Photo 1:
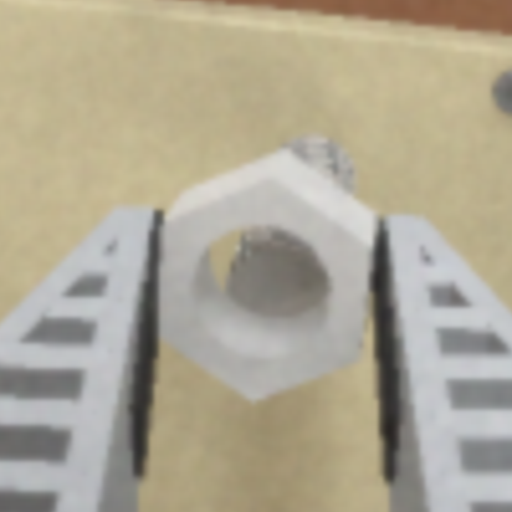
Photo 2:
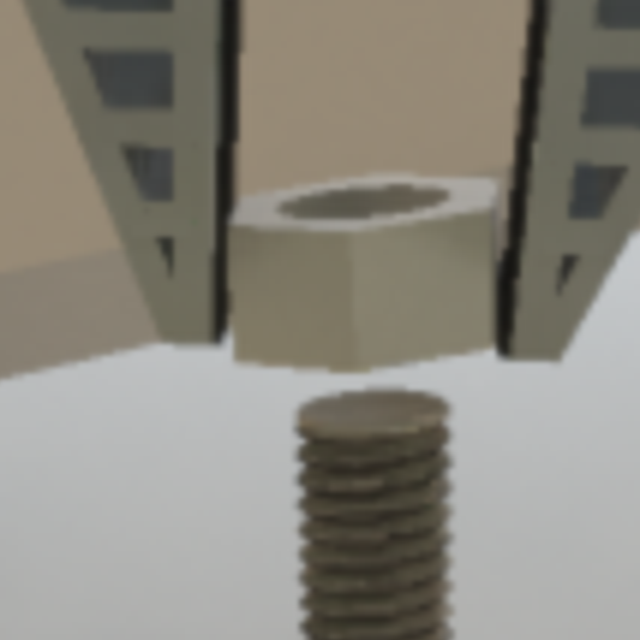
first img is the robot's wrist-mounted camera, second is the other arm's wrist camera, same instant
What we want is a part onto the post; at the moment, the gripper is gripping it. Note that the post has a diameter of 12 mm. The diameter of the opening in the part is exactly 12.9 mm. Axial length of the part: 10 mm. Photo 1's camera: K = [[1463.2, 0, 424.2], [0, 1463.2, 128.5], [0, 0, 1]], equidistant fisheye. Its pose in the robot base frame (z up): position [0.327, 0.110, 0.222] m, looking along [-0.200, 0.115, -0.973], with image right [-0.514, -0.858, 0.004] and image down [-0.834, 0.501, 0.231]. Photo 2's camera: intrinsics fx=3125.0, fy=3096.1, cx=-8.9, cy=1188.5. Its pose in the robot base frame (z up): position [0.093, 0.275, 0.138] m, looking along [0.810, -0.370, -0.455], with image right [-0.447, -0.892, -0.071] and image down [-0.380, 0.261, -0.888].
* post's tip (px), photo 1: (280, 299)
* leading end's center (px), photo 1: (275, 257)
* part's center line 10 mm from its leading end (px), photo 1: (262, 291)
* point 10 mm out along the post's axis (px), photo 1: (270, 335)
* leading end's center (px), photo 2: (369, 340)
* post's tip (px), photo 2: (372, 406)
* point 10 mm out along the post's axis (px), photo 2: (370, 269)
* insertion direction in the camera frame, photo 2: [0.07, 0.89, 0.46]
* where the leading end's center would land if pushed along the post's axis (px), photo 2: (370, 388)
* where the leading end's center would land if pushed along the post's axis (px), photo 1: (278, 245)

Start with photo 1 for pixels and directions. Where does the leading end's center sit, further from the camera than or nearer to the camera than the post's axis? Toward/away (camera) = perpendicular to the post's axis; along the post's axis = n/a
nearer

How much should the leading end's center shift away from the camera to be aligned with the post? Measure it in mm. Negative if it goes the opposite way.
5.5

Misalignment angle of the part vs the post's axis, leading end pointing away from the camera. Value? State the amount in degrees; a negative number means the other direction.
-1
